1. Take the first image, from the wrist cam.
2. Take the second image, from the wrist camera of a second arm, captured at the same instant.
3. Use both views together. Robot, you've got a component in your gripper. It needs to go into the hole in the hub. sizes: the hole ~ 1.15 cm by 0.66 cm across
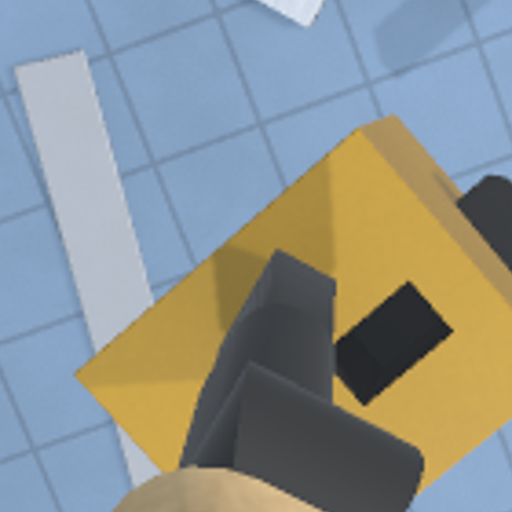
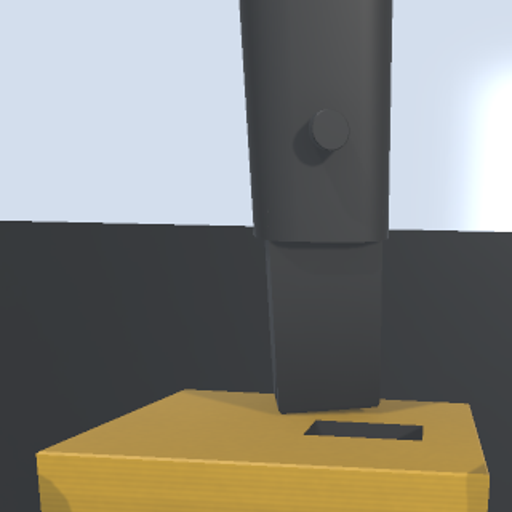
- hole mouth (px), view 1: (386, 343)
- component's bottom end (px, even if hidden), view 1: (277, 311)
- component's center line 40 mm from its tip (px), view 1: (246, 493)
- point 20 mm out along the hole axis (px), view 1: (361, 391)
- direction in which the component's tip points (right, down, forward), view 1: [-0.09, -0.31, 0.95]
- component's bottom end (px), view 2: (325, 400)
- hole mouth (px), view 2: (366, 429)
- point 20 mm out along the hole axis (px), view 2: (372, 223)
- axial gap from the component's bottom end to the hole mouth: 1.0 mm
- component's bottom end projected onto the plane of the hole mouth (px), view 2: (325, 409)
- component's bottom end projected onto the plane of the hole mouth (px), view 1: (279, 309)

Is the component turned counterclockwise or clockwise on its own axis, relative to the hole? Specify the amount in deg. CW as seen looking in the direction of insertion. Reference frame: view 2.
counterclockwise, 18.6°

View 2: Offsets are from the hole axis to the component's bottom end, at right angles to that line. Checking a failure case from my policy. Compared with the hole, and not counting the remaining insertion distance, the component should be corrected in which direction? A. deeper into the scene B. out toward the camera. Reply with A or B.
B

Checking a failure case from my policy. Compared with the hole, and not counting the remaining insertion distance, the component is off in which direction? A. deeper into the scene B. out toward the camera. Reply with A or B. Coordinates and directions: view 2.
A

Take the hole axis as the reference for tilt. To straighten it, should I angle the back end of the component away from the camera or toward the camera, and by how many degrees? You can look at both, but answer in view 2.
Away from the camera, 10.5 degrees

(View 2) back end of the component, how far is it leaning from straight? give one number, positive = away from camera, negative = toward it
-10.5°

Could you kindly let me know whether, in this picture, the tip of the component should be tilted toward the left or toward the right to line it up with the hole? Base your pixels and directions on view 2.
The tip should be tilted toward the left.
